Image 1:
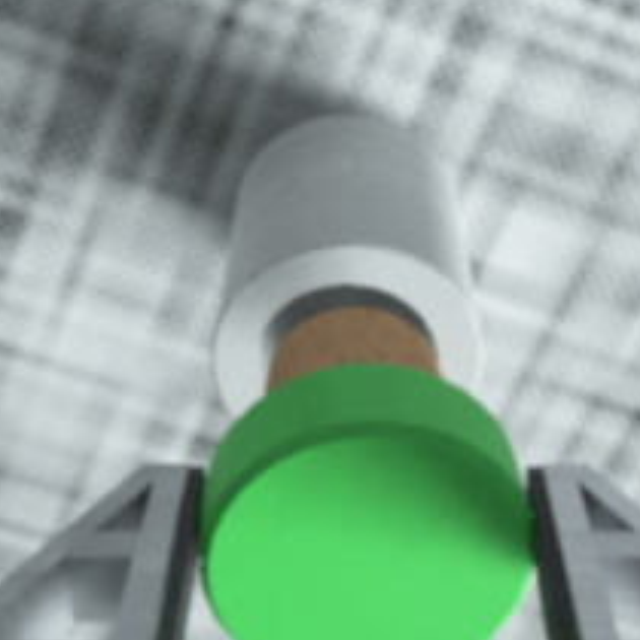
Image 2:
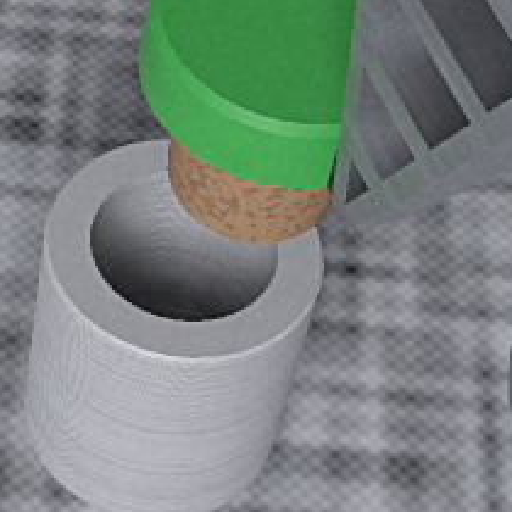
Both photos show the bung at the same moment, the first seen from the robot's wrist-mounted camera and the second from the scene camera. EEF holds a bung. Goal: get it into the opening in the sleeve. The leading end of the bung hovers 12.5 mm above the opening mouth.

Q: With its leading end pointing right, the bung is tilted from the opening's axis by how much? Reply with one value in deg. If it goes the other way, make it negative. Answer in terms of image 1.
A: -3

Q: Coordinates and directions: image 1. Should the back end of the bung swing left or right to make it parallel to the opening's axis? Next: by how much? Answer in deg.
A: 3° left

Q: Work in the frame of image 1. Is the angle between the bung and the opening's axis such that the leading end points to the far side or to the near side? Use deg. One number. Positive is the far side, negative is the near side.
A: 0

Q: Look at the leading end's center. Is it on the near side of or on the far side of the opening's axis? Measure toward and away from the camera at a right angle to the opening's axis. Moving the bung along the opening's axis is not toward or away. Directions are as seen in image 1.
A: near side

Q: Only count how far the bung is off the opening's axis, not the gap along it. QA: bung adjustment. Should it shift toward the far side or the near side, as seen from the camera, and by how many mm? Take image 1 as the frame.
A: Far side, 6 mm

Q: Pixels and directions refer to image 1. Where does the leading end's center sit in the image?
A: (353, 381)

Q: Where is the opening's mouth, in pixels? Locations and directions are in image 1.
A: (347, 362)

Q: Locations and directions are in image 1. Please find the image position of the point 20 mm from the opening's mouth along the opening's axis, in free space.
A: (346, 472)

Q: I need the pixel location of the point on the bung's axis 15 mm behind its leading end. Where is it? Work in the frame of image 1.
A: (360, 470)

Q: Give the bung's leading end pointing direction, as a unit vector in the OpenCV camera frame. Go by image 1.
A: [-0.06, -0.35, 0.94]

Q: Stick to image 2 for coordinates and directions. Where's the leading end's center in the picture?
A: (251, 173)

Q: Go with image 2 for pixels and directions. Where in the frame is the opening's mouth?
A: (184, 244)

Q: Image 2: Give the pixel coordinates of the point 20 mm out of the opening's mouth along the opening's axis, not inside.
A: (206, 138)

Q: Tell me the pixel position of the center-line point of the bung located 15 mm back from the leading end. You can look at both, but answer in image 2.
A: (275, 93)

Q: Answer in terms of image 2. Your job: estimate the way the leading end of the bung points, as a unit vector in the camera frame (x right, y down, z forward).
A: [-0.07, 0.56, 0.83]

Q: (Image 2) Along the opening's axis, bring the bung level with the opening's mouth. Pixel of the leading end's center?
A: (235, 238)

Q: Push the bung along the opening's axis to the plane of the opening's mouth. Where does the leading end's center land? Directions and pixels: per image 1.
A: (353, 319)
